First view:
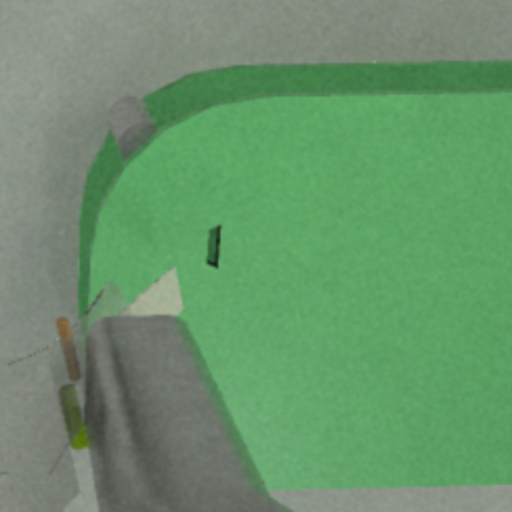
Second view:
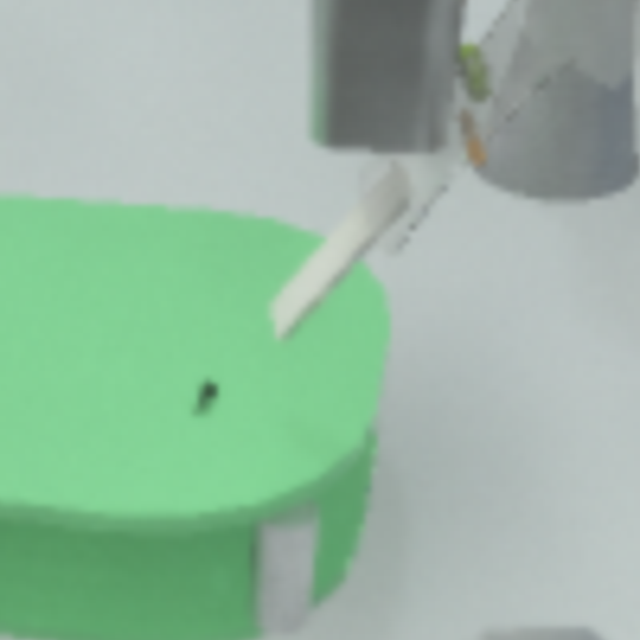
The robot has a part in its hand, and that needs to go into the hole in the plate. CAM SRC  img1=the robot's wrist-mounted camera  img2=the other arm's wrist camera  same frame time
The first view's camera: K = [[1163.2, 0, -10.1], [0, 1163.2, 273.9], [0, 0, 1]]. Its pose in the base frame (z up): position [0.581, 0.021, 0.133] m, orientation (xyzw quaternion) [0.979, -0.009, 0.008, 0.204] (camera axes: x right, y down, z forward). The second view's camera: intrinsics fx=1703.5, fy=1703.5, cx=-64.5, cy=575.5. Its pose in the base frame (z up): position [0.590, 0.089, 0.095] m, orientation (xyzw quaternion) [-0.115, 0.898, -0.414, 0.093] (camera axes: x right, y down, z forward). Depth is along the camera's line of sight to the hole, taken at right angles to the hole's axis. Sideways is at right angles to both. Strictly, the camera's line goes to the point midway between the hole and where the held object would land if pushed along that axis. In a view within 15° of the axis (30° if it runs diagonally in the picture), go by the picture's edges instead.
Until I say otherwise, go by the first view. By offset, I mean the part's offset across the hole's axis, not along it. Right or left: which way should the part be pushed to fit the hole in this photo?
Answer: It should be pushed to the right.
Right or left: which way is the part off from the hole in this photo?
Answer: It's off to the left.
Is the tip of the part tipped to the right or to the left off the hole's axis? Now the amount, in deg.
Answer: 30° right
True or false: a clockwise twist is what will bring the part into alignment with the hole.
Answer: True
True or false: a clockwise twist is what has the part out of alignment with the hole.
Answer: False
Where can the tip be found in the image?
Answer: [175, 287]
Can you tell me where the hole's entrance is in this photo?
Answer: [213, 246]
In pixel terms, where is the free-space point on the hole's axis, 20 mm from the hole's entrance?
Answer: [254, 326]
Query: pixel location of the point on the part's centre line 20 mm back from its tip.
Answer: [86, 369]
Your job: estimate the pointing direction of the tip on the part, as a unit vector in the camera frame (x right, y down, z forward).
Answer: [0.53, -0.37, 0.76]
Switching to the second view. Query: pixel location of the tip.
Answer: [278, 324]
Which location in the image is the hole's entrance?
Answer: [207, 398]
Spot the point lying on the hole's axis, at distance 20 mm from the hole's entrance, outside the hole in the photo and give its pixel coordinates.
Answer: [215, 177]
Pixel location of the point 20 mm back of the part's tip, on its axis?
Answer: [445, 136]
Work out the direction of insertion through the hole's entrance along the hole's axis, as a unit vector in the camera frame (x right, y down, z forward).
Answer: [0.07, 0.77, 0.64]
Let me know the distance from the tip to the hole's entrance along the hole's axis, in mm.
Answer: 6.5
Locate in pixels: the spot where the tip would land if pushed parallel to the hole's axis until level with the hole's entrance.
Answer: [274, 392]
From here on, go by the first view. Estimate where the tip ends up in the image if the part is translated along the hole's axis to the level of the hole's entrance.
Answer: [165, 263]
